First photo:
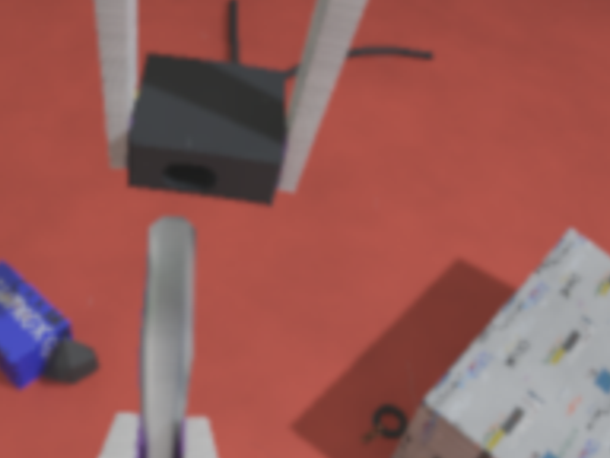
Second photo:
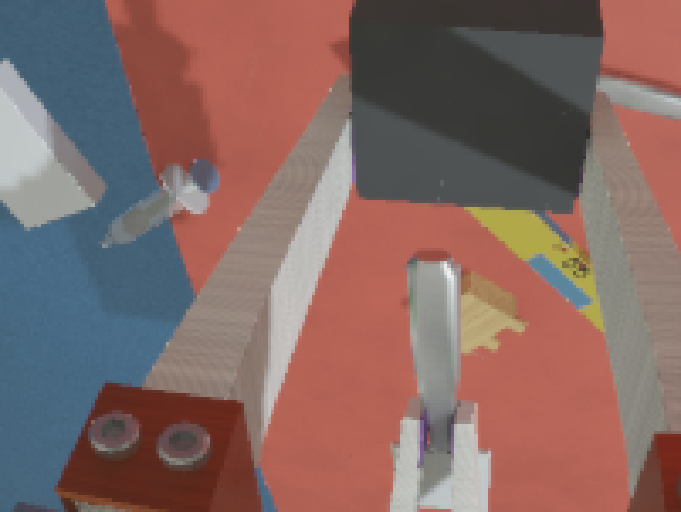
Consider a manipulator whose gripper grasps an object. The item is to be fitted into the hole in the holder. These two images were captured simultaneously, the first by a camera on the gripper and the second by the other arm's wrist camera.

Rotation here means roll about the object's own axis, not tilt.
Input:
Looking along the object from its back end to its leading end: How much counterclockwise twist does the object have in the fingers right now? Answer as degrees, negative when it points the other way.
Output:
0
